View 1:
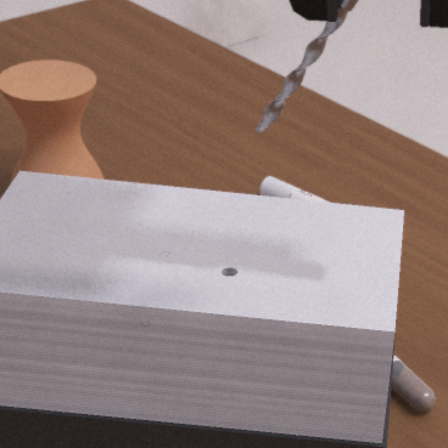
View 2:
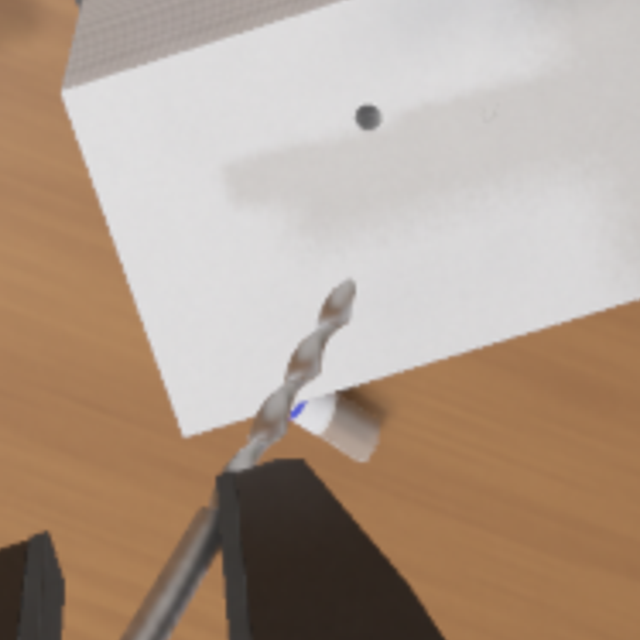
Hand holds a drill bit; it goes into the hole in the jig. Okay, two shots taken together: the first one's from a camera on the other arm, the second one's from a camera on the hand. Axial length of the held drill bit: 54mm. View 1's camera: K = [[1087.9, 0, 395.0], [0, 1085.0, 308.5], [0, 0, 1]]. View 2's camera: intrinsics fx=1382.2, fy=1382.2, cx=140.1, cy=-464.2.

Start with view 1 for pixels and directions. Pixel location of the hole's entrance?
(229, 271)
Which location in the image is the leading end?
(260, 129)
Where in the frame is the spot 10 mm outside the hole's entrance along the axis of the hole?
(229, 231)
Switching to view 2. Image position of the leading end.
(349, 290)
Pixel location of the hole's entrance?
(368, 117)
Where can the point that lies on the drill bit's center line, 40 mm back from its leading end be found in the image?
(150, 629)
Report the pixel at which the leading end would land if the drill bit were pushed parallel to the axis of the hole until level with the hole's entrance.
(321, 127)
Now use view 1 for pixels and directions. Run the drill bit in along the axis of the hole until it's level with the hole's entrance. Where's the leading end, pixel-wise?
(257, 276)
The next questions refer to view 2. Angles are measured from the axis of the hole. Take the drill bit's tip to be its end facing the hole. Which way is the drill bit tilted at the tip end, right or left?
Right
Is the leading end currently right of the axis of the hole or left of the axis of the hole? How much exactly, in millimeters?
Left, 6 mm
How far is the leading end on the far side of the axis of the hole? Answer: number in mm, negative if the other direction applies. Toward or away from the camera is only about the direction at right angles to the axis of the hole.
0
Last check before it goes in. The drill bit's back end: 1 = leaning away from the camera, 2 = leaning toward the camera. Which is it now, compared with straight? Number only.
1
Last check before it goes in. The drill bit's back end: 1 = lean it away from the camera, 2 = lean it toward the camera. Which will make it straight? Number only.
2
